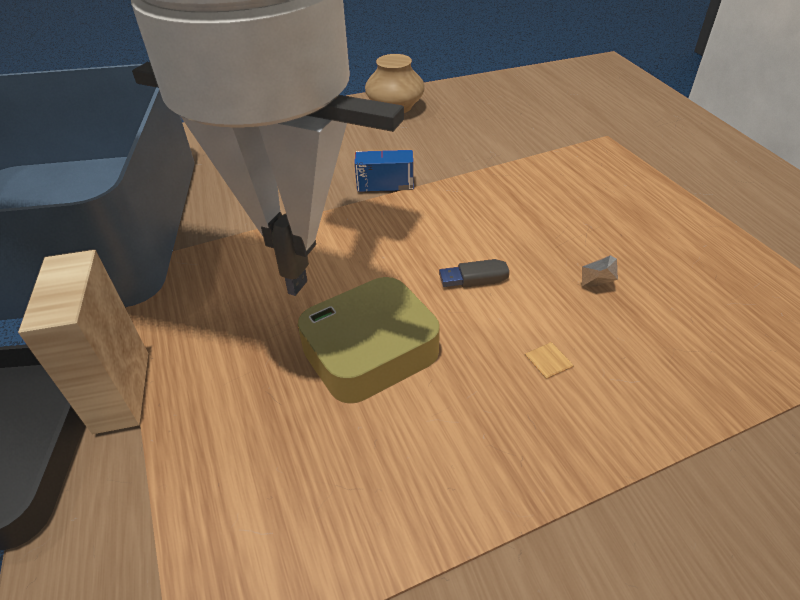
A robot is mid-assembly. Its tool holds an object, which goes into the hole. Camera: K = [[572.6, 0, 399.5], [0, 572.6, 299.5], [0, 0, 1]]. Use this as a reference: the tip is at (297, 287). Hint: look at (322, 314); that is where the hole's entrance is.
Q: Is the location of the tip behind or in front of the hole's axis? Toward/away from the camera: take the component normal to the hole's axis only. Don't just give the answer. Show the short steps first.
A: Tip at (297, 287), hole at (322, 314)
Gap along the axis ≈ 23.6 mm
Pushed straight in, it lands at (304, 320)
Its miss has a component of 2.4 px toward the viewer
Scale that way ≈ 1.34 px/mm
Offset = 2.4 / 1.34 = 1.8 mm
Final answer: in front
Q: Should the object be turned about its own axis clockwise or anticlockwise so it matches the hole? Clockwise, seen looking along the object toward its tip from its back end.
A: clockwise
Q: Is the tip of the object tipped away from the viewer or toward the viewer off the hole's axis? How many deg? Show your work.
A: If it were straight, the object would be seen about 48° from end-on
It's seen about 48° from end-on
Its back end leans 48 - 48 = 0°
Final answer: 0 deg
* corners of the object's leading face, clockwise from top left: (300, 279), (307, 281), (295, 296), (287, 294)
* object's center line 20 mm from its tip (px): (291, 256)
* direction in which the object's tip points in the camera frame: [0.02, 0.72, 0.69]
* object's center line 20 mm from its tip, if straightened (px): (291, 256)
